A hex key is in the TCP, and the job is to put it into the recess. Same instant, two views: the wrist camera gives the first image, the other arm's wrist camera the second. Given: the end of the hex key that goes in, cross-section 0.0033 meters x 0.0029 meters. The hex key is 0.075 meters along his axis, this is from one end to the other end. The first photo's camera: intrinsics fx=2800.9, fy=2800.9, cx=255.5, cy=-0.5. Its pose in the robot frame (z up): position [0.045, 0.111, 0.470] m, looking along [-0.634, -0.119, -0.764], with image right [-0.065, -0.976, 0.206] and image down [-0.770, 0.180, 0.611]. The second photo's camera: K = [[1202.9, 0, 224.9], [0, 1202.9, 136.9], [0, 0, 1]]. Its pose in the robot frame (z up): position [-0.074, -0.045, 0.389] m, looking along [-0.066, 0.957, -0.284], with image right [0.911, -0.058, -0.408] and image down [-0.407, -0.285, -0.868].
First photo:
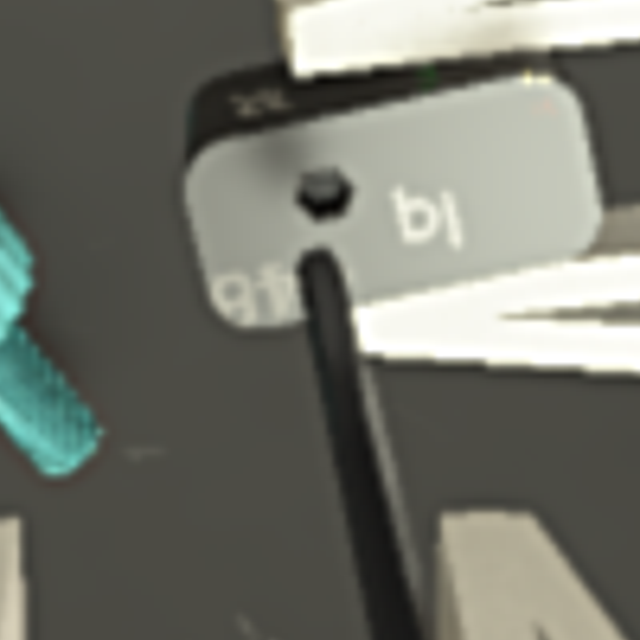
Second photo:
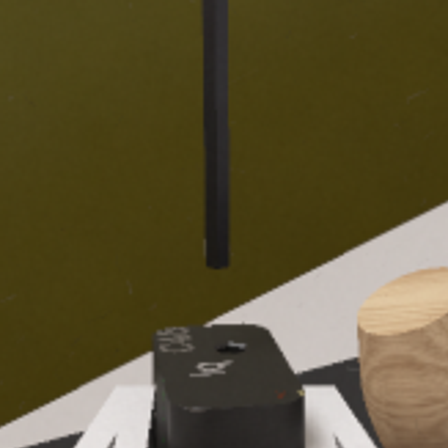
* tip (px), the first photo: (317,266)
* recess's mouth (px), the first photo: (324,195)
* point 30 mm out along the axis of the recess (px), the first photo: (343,363)
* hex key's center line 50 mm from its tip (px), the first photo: (397,612)
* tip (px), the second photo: (217,265)
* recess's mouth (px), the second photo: (231,348)
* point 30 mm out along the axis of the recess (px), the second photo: (227,97)
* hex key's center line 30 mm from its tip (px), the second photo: (215,12)
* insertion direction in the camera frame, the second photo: [0.02, 0.99, 0.14]
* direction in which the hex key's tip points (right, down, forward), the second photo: [0.01, 0.98, 0.19]
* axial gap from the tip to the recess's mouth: 10 mm
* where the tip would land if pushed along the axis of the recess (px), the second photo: (219,345)
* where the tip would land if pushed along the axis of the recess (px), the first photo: (313,216)
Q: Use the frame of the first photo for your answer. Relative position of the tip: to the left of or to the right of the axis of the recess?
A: left
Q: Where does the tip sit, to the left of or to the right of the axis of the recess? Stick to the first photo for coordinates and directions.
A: left
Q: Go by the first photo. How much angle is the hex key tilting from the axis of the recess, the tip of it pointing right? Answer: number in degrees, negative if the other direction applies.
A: -3
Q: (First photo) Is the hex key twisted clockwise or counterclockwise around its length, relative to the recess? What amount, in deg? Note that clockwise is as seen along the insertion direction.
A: Can't tell exactly from this view: somewhere between 35° clockwise and 2° clockwise. A closer look or another angle would help.
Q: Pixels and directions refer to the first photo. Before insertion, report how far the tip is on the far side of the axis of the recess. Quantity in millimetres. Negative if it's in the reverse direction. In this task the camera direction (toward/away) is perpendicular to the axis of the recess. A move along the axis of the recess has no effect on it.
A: 1
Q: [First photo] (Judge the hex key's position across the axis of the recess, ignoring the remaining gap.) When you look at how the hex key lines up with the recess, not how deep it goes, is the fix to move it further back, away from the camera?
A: No
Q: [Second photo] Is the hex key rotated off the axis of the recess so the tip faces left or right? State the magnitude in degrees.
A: 0°
